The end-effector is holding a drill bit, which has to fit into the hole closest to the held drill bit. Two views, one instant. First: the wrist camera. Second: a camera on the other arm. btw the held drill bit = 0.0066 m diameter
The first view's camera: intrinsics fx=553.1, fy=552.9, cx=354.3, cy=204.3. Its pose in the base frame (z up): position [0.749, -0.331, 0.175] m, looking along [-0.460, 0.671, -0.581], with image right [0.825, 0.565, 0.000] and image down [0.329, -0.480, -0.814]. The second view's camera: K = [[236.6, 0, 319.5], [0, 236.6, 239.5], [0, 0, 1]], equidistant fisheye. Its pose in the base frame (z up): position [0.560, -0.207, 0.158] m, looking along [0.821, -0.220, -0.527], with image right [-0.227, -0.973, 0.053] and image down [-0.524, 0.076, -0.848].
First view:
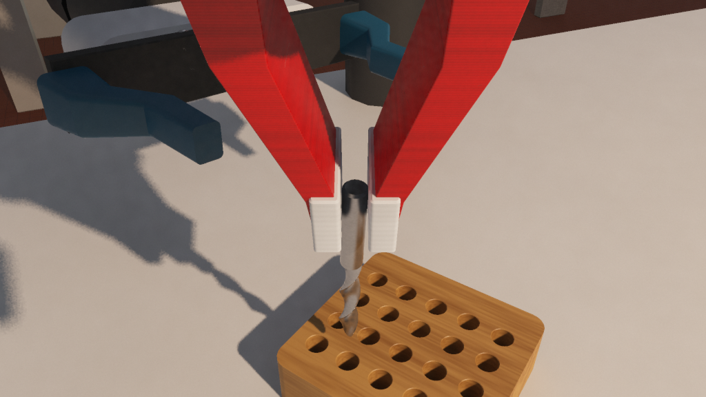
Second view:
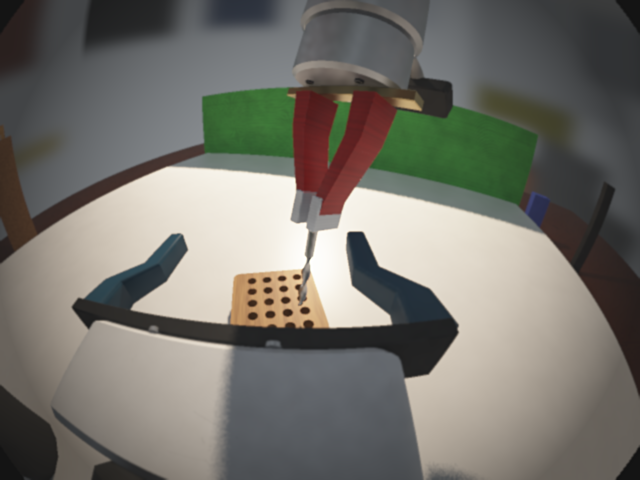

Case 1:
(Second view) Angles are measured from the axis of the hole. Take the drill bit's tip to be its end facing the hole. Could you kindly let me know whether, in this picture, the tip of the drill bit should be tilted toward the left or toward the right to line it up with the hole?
The tip should be tilted toward the right.
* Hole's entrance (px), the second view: (305, 310)
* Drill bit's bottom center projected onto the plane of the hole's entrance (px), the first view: (347, 350)
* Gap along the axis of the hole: 11.1 mm
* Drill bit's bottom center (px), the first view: (347, 328)

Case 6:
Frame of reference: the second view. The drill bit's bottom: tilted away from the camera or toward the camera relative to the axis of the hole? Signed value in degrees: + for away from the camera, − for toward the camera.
-11

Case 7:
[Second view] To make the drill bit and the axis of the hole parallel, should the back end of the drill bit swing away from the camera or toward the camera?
Toward
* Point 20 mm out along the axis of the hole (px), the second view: (305, 292)
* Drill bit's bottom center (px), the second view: (300, 303)
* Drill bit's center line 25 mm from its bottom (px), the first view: (350, 287)

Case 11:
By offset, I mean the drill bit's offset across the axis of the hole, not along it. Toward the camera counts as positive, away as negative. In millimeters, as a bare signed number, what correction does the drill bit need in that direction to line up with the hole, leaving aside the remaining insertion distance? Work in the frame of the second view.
-3.2

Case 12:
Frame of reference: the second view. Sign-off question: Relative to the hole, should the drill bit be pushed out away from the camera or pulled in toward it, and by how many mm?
Out away from the camera, 3.2 mm
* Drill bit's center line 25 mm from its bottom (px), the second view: (305, 274)

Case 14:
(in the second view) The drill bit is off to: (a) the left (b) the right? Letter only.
a

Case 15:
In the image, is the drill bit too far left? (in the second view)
Yes
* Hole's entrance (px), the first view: (347, 360)
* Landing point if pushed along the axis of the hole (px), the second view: (300, 313)
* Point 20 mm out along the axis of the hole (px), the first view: (347, 320)

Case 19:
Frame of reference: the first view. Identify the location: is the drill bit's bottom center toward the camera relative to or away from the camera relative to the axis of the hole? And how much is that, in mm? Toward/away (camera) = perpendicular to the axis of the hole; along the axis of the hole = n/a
Away, 4.6 mm

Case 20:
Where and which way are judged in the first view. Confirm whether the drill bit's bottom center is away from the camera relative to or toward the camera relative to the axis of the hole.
Away
